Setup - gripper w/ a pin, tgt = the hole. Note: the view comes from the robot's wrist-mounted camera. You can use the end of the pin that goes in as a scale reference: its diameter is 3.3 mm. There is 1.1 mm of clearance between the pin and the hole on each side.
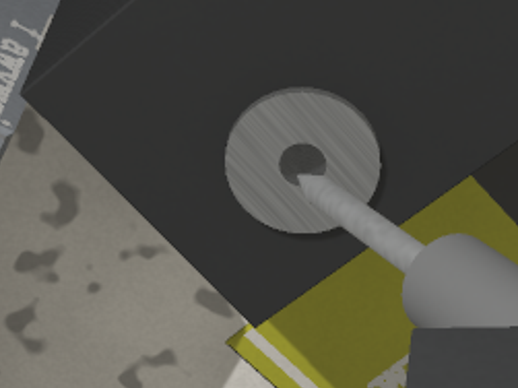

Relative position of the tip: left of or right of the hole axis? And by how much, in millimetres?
0 mm
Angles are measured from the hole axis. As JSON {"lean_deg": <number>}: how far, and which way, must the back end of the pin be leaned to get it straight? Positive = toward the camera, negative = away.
{"lean_deg": -9}
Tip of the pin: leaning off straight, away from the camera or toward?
Away
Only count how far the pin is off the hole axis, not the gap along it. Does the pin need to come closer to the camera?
No.
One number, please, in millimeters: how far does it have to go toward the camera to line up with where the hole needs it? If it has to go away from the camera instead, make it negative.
-4 mm
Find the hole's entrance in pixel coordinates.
(302, 165)
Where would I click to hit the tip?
(299, 176)
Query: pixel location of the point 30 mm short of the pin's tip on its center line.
(433, 273)
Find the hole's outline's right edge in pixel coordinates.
(326, 166)
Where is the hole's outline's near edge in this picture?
(304, 143)
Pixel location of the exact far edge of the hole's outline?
(301, 186)
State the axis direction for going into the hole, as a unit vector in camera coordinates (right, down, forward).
[-0.02, -0.57, 0.82]
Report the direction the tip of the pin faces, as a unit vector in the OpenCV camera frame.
[-0.46, -0.42, 0.78]
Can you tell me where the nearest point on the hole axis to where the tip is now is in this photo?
(300, 208)
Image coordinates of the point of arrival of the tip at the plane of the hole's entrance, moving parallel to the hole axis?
(301, 134)
